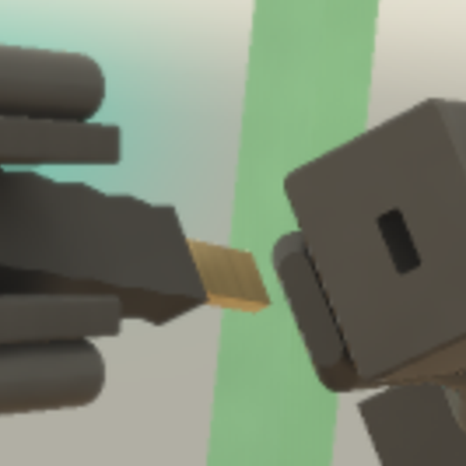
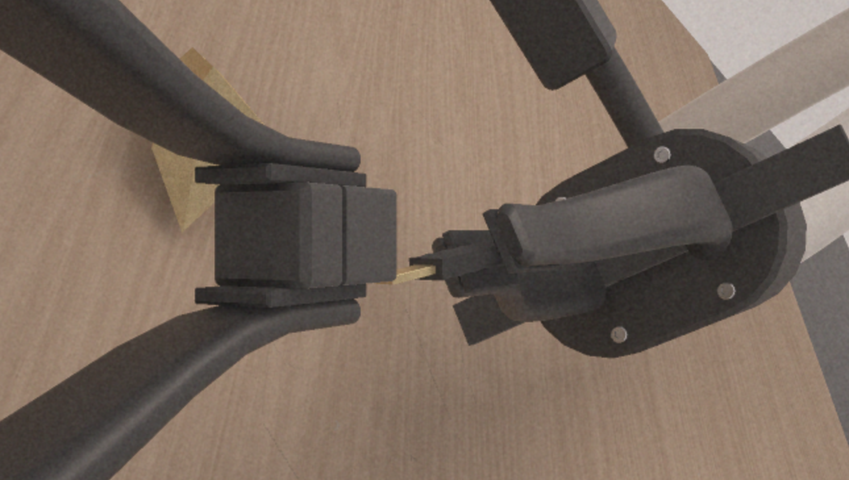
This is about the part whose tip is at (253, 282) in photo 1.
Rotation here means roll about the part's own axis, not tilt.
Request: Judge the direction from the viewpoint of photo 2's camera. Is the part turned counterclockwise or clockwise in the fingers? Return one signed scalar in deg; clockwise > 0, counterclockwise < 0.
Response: +25
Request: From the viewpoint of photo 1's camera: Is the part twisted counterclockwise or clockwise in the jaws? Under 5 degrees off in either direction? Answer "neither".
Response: Counterclockwise
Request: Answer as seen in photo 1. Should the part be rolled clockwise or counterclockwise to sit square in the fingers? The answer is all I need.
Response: Clockwise
